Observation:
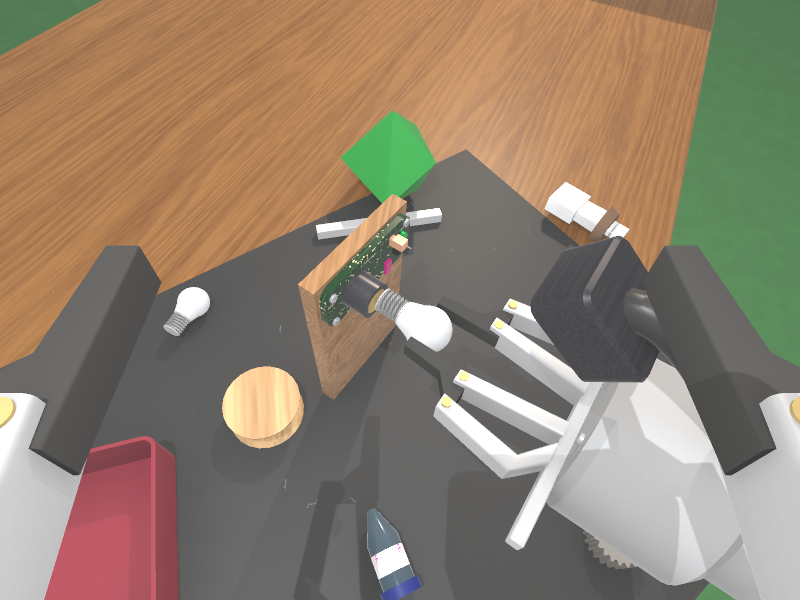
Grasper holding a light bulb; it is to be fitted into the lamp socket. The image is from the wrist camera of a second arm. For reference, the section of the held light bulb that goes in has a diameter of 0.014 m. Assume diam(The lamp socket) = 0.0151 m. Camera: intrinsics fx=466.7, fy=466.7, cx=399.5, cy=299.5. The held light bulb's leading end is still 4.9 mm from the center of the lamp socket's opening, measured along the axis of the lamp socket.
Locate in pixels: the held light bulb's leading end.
[382, 298]
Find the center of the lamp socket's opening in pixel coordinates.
[376, 301]
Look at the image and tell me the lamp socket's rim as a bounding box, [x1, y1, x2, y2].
[367, 289, 384, 313]
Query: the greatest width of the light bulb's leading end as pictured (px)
25 px
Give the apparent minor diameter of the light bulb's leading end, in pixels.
7 px
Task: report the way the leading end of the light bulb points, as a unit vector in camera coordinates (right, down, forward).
[-0.81, -0.53, 0.24]
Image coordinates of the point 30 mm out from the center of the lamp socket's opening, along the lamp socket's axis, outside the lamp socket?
[421, 329]
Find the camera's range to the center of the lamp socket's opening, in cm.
25.5 cm
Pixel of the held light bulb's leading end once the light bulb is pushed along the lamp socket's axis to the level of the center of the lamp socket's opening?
[374, 294]
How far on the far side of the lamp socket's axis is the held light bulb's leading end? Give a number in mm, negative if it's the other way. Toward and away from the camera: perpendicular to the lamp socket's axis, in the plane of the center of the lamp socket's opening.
-8
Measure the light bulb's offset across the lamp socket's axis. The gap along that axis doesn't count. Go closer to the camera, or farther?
Farther.
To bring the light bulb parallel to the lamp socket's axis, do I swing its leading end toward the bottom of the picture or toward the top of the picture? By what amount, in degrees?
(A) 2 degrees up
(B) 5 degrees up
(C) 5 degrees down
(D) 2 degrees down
D
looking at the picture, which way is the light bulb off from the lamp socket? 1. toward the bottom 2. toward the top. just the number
2
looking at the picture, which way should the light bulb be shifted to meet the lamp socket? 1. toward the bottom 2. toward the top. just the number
1
